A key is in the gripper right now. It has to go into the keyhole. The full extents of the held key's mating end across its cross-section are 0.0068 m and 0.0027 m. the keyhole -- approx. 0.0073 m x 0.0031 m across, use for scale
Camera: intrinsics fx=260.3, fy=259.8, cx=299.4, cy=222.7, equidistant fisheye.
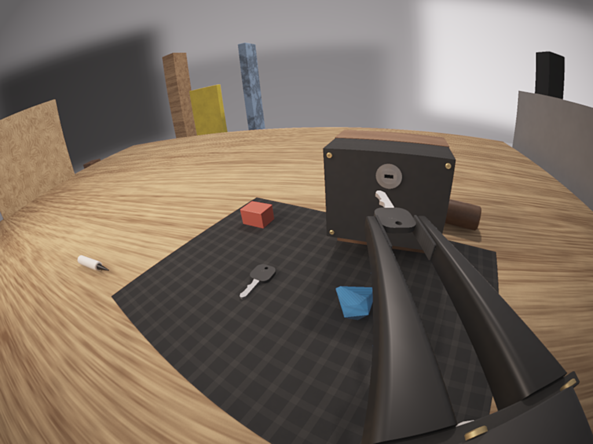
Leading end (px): (378, 192)
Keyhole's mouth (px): (388, 176)
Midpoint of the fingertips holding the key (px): (394, 222)
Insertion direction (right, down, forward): [0.38, -0.50, 0.78]
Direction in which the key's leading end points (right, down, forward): [0.00, -0.53, 0.85]
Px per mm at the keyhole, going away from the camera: 1.2
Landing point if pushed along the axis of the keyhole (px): (382, 178)
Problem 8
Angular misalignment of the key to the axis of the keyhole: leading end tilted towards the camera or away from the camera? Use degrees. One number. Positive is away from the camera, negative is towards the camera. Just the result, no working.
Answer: 3
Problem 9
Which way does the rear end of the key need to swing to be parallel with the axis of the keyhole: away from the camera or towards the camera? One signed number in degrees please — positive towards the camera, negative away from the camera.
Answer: -3
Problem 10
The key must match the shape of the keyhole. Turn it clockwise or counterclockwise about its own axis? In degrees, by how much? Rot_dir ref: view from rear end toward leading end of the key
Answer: Can't tell exactly from this view: probably between 4° clockwise and 25° counterclockwise. A closer look or another angle would help.
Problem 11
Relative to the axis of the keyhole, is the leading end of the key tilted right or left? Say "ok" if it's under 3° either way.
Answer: Left
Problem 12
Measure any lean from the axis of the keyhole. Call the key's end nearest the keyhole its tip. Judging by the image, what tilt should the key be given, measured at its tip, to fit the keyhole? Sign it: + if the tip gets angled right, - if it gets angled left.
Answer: 22°
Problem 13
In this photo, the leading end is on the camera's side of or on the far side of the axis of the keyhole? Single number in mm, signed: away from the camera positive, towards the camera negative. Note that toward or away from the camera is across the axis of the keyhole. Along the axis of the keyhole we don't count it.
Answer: 3
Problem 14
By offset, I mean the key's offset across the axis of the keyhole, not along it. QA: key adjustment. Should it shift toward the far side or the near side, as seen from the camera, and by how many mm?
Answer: Near side, 3 mm
